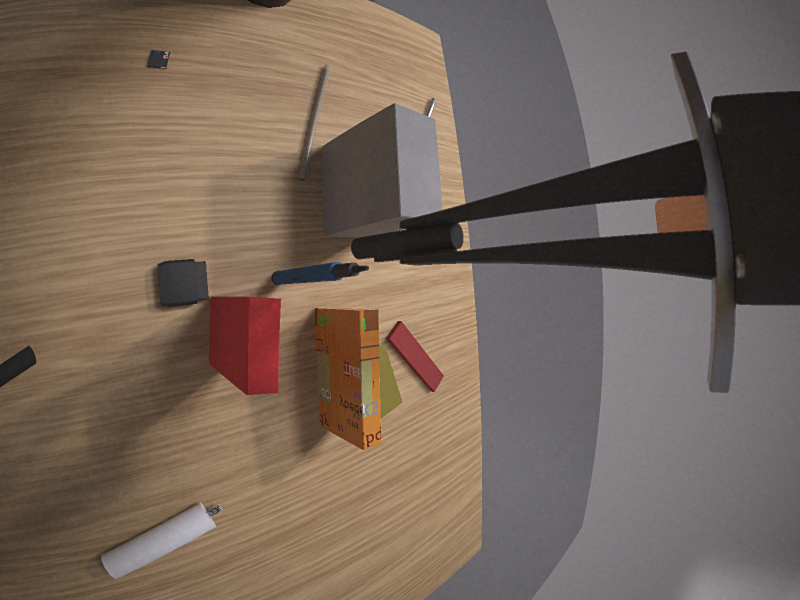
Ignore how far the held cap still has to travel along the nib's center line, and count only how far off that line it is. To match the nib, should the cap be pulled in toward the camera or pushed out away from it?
Pushed out

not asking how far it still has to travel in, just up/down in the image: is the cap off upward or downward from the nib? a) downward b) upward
b

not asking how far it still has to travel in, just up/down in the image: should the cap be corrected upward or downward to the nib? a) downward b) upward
a

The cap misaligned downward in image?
No

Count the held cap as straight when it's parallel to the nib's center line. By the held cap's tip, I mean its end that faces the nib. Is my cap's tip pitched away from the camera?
No.

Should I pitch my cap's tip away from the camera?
Yes.
